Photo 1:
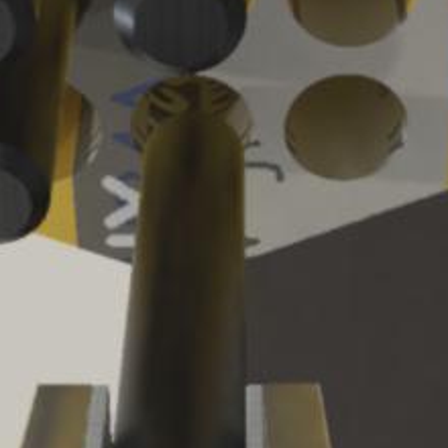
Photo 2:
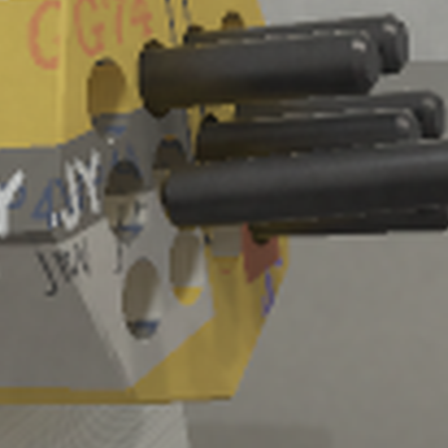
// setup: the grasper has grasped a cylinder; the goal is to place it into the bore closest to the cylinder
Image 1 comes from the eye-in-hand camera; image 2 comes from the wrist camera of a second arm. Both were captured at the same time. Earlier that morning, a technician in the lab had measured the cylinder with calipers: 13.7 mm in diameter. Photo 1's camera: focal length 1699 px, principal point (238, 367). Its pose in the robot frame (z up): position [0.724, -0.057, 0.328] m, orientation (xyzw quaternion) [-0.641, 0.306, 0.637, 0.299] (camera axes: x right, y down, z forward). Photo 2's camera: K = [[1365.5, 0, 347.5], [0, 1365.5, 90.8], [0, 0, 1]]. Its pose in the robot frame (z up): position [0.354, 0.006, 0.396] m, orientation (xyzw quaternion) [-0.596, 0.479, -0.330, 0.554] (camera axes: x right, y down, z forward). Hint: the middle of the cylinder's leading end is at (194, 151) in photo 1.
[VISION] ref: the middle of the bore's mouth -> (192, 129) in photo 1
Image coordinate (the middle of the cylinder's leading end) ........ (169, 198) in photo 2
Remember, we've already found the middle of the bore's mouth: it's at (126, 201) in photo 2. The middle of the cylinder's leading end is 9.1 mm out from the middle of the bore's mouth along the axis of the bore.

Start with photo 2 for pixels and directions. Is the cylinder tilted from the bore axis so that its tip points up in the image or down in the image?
down
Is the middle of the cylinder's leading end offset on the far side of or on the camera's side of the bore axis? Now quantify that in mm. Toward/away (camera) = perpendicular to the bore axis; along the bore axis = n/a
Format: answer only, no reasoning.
far side, 2 mm
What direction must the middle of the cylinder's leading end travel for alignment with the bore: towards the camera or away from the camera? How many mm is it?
towards, 2 mm
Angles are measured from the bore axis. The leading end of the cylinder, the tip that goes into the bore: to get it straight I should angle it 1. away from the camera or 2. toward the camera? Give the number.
1
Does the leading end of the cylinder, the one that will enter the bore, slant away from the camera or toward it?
toward
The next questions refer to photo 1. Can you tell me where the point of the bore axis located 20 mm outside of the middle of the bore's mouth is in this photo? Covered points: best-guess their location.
(190, 209)
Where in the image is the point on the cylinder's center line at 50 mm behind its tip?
(184, 344)
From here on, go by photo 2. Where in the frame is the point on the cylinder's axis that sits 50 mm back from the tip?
(404, 176)
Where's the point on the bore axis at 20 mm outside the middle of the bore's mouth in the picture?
(212, 196)
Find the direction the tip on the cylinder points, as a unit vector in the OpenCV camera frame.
[-0.97, 0.11, 0.23]
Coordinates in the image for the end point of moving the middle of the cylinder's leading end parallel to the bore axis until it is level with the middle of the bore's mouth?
(131, 200)
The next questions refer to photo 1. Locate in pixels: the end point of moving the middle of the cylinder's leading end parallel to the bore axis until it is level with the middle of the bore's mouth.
(195, 116)
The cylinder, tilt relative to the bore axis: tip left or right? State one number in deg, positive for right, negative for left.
1
